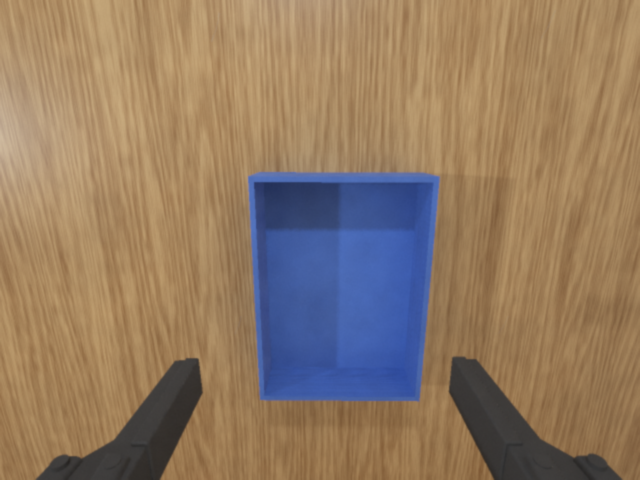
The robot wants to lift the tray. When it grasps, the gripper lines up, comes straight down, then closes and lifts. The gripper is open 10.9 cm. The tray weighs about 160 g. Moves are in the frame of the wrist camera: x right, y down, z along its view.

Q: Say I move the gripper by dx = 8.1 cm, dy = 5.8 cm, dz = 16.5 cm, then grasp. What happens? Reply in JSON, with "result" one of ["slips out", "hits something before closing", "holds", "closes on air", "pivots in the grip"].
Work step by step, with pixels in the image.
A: Open fingertips: (351, 366) and (469, 366)
Their height above the table: 0.9 cm
Way in: a finger hits the tray at (347, 399).
Answer: {"result": "hits something before closing"}
